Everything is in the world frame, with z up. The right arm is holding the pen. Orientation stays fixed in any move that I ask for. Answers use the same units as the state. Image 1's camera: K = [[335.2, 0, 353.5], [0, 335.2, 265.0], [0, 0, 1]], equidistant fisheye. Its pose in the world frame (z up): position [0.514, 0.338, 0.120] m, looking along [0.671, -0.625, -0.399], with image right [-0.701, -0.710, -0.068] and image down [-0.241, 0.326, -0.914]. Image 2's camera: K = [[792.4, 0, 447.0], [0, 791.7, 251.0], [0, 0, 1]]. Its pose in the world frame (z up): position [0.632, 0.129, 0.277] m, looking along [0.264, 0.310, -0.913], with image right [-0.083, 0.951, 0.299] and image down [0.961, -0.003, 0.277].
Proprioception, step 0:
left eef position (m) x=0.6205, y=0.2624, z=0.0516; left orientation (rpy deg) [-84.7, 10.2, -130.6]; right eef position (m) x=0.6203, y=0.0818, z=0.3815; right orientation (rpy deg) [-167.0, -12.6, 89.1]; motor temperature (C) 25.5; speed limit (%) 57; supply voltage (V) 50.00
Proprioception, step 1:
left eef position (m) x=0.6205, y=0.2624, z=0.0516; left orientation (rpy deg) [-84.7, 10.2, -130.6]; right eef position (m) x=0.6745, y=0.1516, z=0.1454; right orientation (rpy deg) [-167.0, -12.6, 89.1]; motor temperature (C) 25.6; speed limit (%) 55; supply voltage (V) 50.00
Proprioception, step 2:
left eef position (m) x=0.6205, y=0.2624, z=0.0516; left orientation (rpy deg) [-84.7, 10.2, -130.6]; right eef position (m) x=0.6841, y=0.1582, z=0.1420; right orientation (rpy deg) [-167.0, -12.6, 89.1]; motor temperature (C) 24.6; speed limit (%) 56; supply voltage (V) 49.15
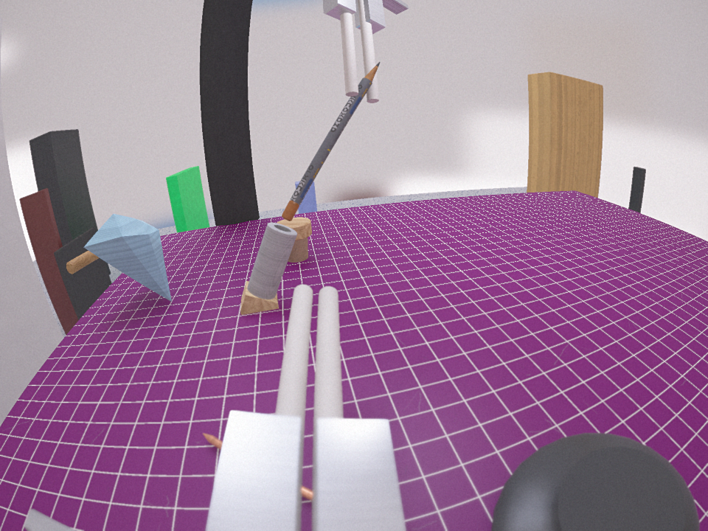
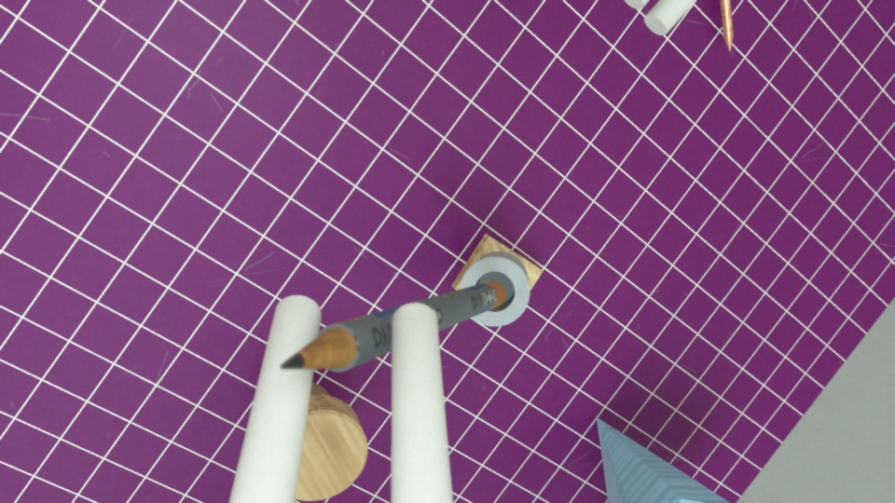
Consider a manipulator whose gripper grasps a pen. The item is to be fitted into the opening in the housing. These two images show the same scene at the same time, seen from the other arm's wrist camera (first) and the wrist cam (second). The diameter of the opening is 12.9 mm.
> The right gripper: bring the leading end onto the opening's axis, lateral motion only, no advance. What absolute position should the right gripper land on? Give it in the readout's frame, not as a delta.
x=0.6840, y=0.1582, z=0.1420
